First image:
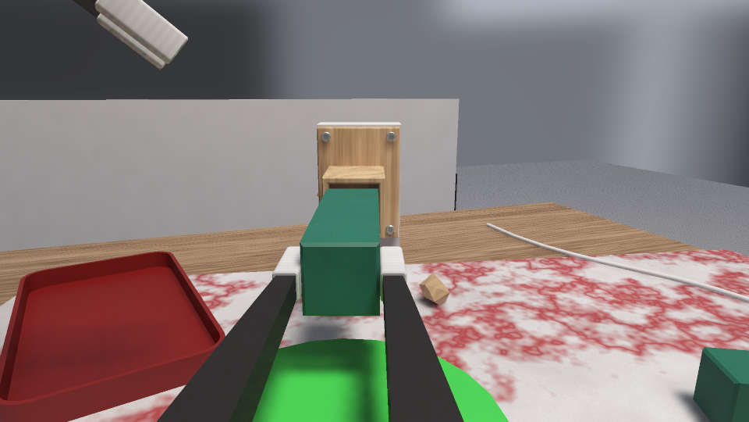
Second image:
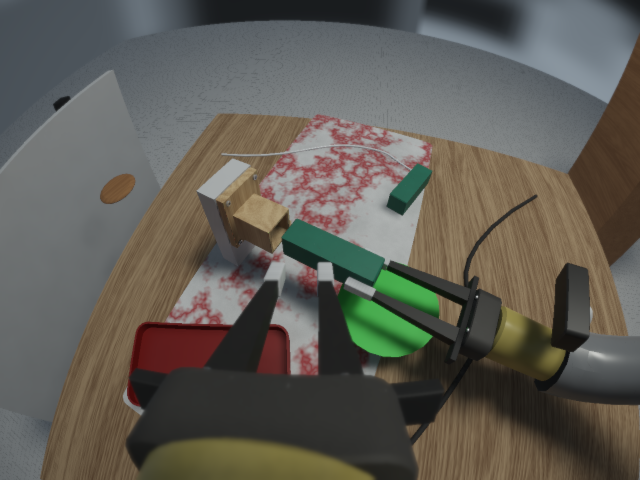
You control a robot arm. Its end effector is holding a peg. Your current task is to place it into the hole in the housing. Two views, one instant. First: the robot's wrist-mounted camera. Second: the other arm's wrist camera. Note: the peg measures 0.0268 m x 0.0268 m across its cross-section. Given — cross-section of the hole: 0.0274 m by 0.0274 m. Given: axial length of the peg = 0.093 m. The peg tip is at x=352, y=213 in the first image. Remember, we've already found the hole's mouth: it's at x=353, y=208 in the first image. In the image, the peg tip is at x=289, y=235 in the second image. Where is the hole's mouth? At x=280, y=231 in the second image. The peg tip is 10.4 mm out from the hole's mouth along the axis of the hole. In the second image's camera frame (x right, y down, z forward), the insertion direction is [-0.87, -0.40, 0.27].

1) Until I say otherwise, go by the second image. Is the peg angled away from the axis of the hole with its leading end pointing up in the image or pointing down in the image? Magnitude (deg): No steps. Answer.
0°
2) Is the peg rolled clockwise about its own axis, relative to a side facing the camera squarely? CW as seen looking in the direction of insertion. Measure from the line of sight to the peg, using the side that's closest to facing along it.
yes
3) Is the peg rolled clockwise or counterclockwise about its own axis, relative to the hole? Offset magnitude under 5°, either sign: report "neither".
neither
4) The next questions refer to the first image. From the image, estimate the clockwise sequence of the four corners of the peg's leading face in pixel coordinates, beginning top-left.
x=329, y=190, x=375, y=190, x=375, y=235, x=330, y=235
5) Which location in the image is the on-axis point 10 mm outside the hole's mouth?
x=353, y=213
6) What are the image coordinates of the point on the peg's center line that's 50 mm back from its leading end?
x=347, y=242
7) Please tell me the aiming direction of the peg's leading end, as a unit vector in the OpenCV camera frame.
[0.00, -0.25, 0.97]
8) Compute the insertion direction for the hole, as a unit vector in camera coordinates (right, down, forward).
[0.00, -0.25, 0.97]
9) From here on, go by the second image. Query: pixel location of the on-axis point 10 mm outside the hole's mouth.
x=288, y=235
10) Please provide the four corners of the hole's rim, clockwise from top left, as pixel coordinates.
x=287, y=213, x=288, y=230, x=274, y=249, x=270, y=232
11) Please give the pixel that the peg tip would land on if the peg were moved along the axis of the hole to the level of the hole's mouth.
x=280, y=231
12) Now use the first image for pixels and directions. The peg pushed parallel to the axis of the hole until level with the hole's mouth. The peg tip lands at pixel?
x=353, y=208
